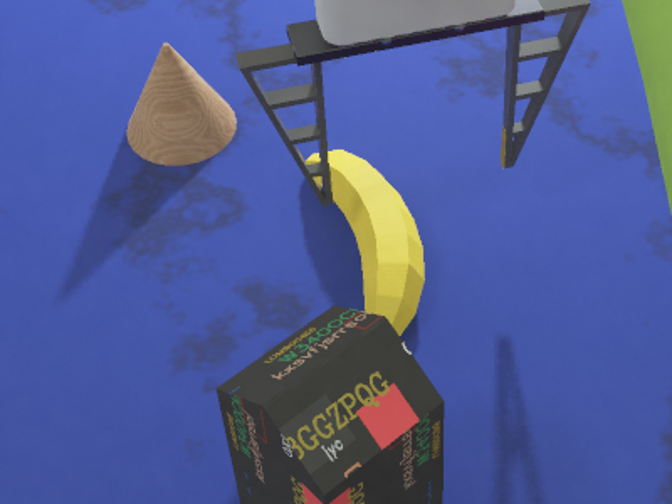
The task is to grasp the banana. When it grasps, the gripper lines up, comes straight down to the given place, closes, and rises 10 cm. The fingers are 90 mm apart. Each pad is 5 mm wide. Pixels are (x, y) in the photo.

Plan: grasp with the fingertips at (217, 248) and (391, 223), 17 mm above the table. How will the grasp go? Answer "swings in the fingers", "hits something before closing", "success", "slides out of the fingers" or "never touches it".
hits something before closing
